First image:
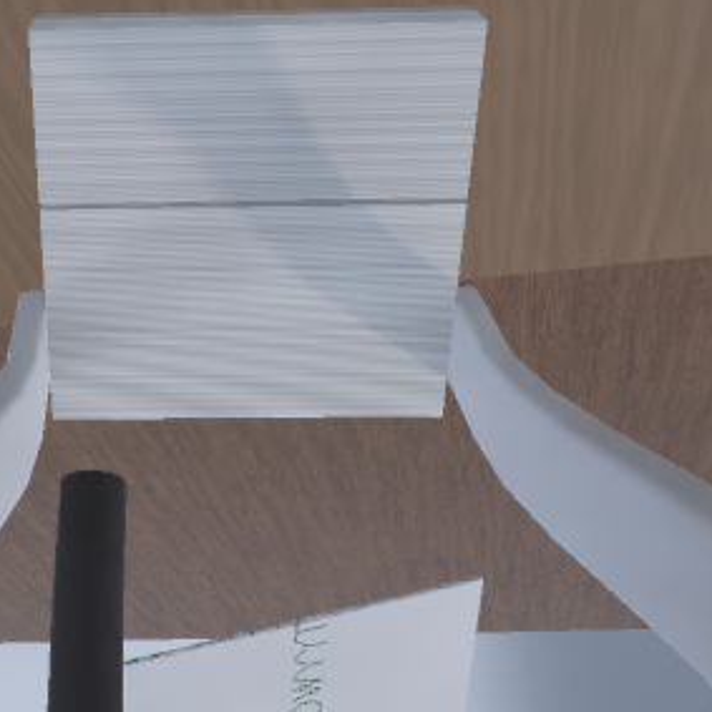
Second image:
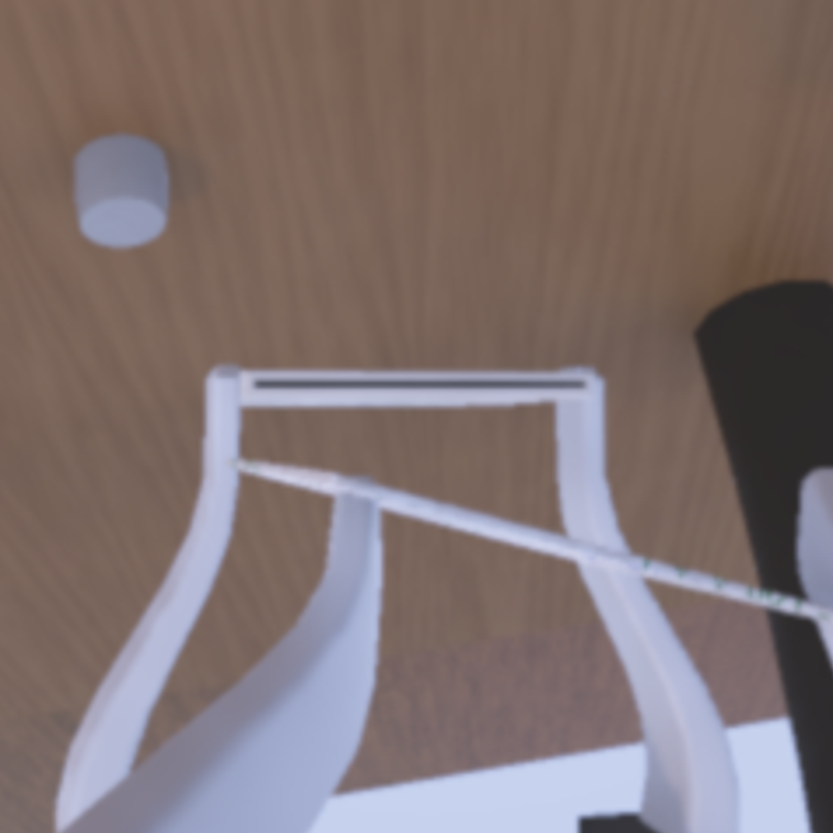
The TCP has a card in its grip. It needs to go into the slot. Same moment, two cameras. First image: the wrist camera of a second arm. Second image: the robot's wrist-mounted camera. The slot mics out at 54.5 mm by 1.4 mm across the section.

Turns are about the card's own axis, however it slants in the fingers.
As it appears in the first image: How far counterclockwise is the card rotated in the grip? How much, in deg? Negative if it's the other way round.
+16
